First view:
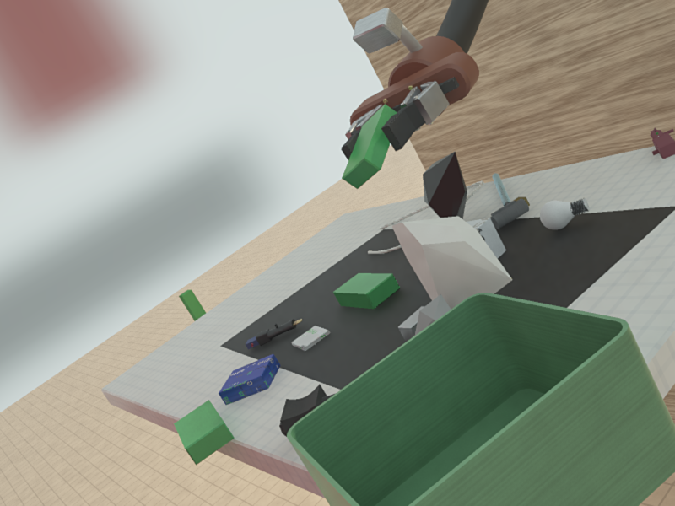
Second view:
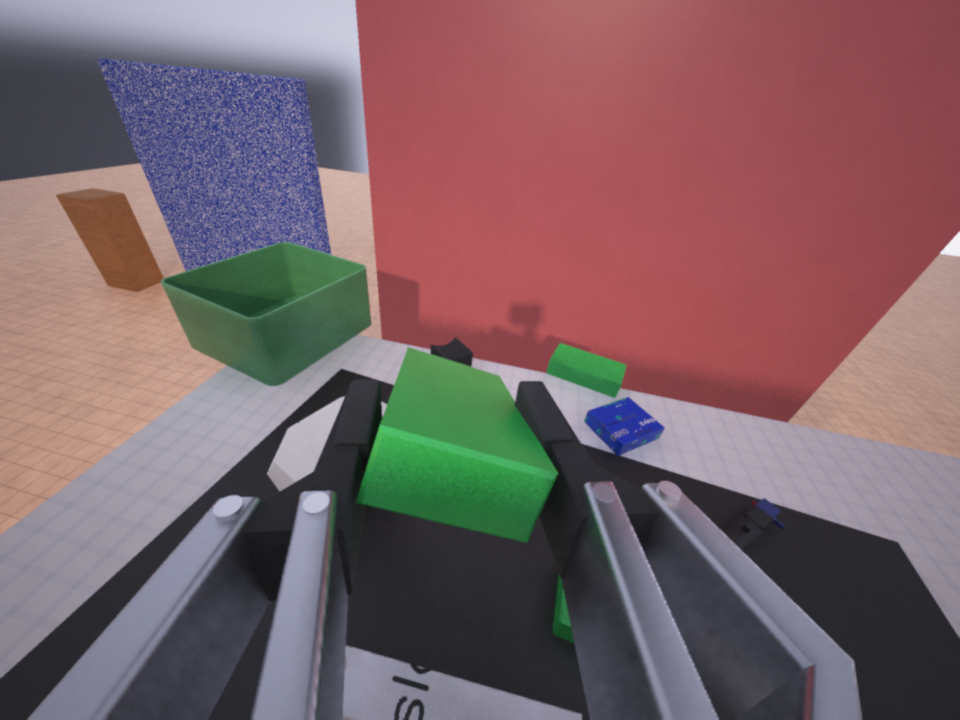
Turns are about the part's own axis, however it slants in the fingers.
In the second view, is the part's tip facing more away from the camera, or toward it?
Away
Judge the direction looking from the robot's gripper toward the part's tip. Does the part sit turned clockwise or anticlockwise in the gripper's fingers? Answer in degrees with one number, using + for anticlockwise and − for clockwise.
-16
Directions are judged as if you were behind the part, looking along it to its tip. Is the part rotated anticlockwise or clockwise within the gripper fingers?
Clockwise
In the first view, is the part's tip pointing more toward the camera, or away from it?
Toward
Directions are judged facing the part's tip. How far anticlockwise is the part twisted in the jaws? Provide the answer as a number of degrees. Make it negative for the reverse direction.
16
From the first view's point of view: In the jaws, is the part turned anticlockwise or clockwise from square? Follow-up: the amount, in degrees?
16 degrees anticlockwise
